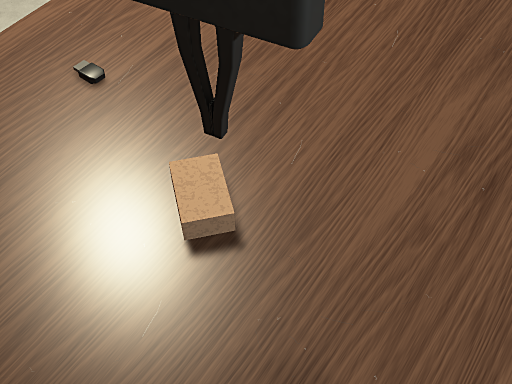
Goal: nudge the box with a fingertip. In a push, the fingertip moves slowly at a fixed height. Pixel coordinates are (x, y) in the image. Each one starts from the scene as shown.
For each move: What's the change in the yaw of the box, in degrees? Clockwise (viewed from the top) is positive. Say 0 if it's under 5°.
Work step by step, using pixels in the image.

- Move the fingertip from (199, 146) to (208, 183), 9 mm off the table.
Center of mass: (201, 195)
Looking along the push, its line passes 11 mm left of the center of mass.
Pushing on the left turns it clockwise.
Answer: 15

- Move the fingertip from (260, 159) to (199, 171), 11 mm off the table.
Center of mass: (201, 195)
Looking along the push, its line passes 36 mm right of the center of mass.
Pushing on the right turns it counterclockwise.
Answer: -27

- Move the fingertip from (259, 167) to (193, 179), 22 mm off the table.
Center of mass: (201, 195)
Looking along the push, its line passes 16 mm right of the center of mass.
Pushing on the right turns it counterclockwise.
Answer: -37

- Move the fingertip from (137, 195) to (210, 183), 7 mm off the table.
Center of mass: (201, 195)
Looking along the push, its line passes 21 mm left of the center of mass.
Pushing on the left turns it clockwise.
Answer: 46

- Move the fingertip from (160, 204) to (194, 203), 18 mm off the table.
Center of mass: (201, 195)
Looking along the push, its line passes 14 mm right of the center of mass.
Pushing on the right turns it counterclockwise.
Answer: -25

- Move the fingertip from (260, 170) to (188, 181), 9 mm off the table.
Center of mass: (201, 195)
Looking along the push, its line passes 26 mm right of the center of mass.
Pushing on the right turns it counterclockwise.
Answer: -41
